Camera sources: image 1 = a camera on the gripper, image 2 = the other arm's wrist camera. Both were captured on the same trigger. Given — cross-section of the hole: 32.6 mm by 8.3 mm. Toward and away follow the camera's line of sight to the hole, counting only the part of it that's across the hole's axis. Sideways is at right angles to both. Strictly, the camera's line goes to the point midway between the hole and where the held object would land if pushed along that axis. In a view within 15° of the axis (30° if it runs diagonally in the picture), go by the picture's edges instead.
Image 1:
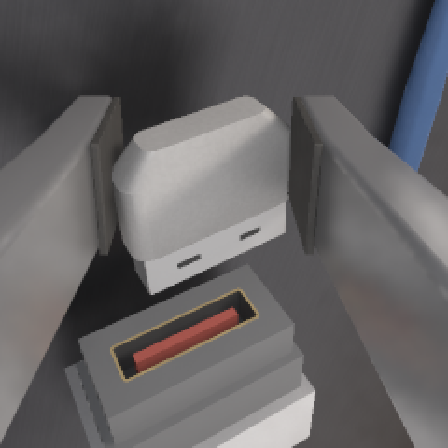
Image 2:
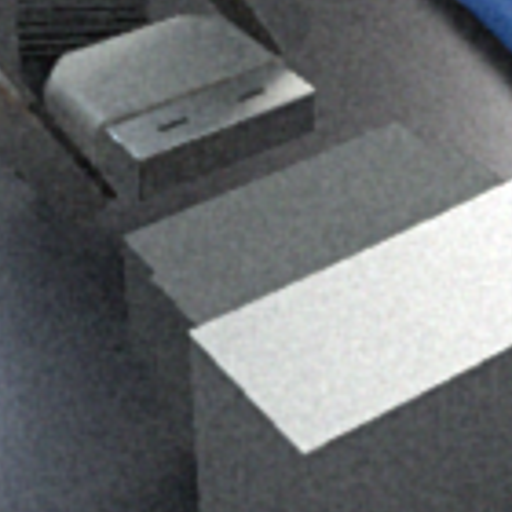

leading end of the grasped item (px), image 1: x=212, y=251
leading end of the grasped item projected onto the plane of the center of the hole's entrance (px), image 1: x=215, y=314
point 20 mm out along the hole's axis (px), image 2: x=190, y=163
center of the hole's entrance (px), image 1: x=186, y=331
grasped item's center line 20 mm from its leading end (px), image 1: x=205, y=176
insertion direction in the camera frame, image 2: [0.57, 0.44, -0.70]
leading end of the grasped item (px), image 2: x=230, y=144
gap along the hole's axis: 21.3 mm

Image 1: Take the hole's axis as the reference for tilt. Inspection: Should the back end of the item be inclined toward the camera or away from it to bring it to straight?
The back end should be inclined 2° toward the camera.
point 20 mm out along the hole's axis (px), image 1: x=180, y=272
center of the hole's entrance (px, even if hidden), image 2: x=265, y=234

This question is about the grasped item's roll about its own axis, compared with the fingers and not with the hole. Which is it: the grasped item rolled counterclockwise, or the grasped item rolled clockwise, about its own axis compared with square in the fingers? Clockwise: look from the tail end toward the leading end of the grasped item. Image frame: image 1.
counterclockwise

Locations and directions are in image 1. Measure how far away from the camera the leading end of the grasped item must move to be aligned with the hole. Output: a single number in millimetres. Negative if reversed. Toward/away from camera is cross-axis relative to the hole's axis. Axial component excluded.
-3.9

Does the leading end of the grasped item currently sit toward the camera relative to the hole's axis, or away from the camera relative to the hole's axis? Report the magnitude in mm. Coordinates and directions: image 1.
3.9 mm away

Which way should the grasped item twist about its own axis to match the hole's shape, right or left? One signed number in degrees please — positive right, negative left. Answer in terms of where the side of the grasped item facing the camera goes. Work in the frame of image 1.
-1
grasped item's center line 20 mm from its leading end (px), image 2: x=161, y=87
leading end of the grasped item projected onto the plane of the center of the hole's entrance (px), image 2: x=312, y=218
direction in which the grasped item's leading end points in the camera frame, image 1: [0.07, 0.83, 0.55]
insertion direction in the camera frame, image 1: [0.04, 0.82, 0.58]
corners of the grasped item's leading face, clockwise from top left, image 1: x=135, y=270, x=265, y=213, x=285, y=233, x=150, y=296
